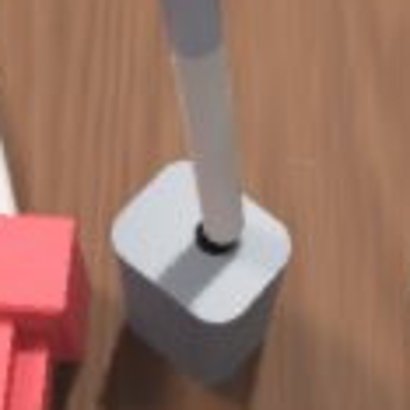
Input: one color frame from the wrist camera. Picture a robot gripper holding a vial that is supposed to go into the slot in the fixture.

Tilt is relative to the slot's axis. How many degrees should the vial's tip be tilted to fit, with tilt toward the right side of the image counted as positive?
-10°
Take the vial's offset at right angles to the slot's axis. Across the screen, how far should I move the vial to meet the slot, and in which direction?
2 mm to the left
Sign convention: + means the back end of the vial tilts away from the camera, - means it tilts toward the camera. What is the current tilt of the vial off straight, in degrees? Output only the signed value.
+11
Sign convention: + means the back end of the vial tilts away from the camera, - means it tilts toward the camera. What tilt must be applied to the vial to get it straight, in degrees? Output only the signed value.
-11
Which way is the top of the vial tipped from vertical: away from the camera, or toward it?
away
